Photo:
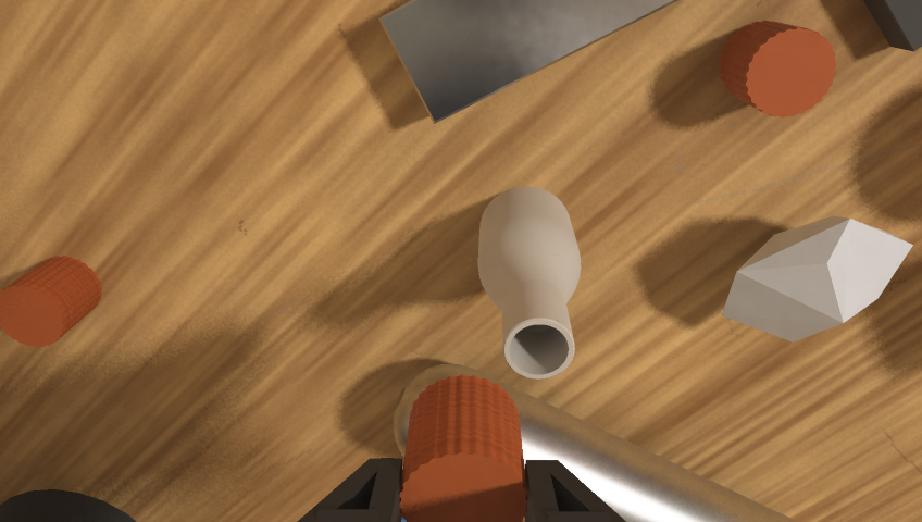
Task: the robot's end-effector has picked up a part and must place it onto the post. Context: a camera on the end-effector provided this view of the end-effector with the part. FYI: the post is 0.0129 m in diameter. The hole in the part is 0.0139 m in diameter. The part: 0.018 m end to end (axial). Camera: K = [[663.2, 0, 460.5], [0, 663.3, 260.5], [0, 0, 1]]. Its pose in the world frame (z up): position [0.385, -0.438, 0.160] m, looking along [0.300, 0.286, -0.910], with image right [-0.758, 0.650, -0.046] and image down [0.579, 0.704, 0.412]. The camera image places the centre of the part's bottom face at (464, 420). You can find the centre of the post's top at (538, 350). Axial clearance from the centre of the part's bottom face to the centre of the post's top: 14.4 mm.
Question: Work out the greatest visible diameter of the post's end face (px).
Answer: 72 px
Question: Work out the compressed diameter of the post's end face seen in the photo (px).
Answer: 61 px
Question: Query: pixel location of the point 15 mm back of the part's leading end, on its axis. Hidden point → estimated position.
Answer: (463, 487)
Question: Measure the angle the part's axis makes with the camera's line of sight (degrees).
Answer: 38°
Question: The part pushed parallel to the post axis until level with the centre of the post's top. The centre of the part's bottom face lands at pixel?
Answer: (467, 371)
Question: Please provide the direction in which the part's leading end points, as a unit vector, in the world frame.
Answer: [0.03, -0.02, -1.00]
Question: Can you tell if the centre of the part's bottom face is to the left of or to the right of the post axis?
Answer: left
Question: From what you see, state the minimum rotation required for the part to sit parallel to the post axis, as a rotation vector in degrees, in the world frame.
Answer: [1, 2, 0]
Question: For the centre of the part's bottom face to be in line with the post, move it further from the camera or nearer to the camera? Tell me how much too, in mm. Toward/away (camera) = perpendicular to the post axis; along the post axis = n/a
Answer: nearer, 4.3 mm
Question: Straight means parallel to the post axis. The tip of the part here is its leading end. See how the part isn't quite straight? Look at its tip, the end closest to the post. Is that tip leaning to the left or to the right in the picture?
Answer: Left
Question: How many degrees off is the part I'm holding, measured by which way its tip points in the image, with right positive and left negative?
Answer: -2°
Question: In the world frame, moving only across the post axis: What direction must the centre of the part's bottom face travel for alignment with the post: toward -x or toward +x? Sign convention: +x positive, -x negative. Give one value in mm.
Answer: -12.9
